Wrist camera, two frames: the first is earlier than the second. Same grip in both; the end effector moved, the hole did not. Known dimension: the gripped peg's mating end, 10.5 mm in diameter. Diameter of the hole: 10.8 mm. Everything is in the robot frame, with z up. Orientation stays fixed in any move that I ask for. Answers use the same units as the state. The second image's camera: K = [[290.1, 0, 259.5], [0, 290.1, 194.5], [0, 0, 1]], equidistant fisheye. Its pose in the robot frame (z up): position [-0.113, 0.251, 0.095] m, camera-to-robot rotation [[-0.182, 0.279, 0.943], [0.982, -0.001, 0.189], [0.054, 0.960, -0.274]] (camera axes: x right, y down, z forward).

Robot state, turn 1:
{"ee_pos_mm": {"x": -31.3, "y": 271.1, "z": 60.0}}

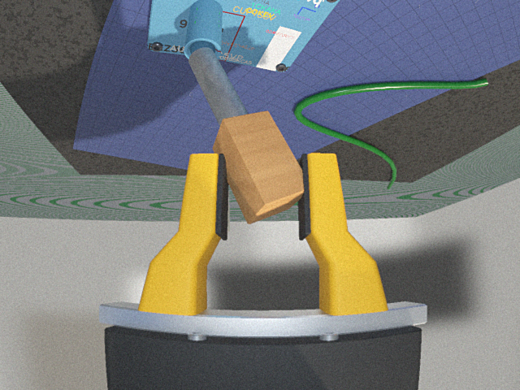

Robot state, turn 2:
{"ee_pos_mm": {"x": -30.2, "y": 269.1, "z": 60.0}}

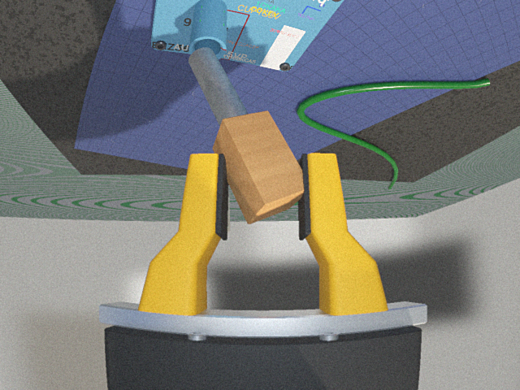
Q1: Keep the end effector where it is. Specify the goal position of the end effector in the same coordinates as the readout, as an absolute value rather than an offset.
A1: {"x": -30.2, "y": 269.1, "z": 60.0}
